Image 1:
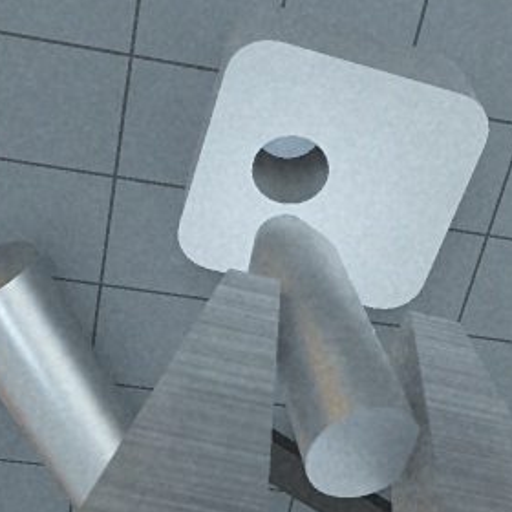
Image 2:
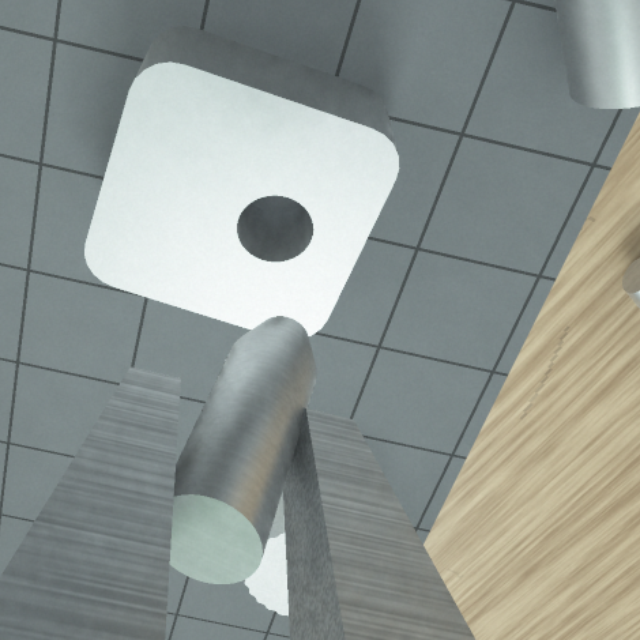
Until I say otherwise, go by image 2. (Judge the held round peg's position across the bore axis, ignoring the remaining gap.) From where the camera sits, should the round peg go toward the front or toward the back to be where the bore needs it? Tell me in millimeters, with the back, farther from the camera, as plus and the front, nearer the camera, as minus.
-3 mm
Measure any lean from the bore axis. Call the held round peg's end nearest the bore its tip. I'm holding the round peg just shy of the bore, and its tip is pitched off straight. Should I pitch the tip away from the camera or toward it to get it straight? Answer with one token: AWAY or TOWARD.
TOWARD
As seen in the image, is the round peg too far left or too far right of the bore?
Too far right
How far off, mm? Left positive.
-2 mm
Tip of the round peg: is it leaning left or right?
Right.
